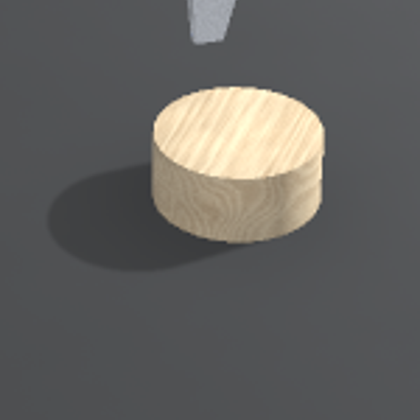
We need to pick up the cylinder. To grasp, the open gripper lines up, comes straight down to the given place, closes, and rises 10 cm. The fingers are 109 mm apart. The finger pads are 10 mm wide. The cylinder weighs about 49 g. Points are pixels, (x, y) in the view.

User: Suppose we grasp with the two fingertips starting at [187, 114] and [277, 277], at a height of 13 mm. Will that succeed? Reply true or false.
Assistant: true
